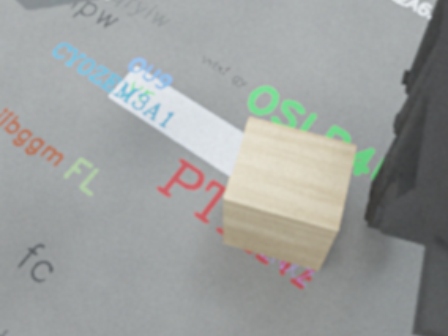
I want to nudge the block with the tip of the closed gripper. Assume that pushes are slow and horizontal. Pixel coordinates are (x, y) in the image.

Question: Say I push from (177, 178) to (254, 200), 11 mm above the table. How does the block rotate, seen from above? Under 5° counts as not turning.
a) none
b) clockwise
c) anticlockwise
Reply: a
